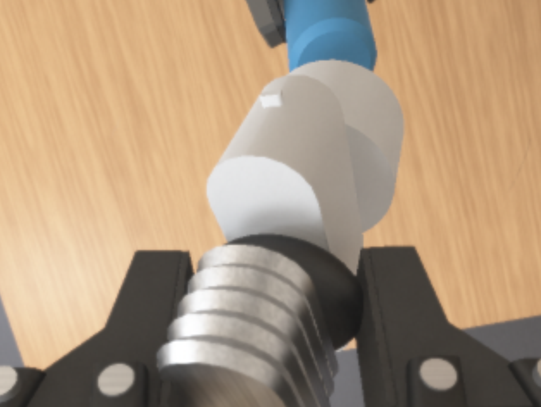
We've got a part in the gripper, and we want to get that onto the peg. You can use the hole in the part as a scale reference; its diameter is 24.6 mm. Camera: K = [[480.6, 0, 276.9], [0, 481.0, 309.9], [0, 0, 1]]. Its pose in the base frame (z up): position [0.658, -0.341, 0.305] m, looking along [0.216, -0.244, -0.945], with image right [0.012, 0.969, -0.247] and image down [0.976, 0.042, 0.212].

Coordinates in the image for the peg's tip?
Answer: (333, 67)

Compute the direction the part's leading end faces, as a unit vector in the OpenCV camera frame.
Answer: [0.24, -0.80, 0.55]

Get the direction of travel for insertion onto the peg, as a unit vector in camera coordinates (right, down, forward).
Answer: [-0.04, -0.87, 0.48]

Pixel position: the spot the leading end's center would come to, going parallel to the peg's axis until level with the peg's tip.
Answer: (324, 69)

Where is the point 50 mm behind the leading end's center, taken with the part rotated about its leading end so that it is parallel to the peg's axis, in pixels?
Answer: (360, 315)

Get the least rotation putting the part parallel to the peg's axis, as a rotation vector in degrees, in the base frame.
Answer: [-11, 8, 10]

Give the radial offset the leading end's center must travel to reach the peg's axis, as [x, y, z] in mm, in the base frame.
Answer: [-0.3, 2.3, -0.3]

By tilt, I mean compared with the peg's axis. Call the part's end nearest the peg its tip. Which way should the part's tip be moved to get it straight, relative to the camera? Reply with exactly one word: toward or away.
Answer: toward

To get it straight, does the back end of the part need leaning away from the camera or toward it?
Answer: Away from the camera

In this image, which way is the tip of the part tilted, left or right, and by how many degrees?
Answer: Right, 14.8 degrees

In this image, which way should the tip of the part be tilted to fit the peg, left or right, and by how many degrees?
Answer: Left, 14.8 degrees
